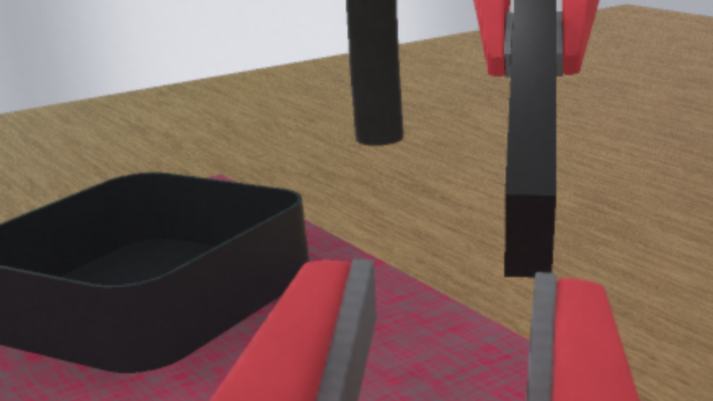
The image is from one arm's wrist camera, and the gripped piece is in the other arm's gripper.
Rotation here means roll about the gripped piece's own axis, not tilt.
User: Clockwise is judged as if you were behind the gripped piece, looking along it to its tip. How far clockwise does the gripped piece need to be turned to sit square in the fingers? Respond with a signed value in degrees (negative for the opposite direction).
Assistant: 3
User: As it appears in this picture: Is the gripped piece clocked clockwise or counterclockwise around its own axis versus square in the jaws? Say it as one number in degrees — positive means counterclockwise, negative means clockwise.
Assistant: -3
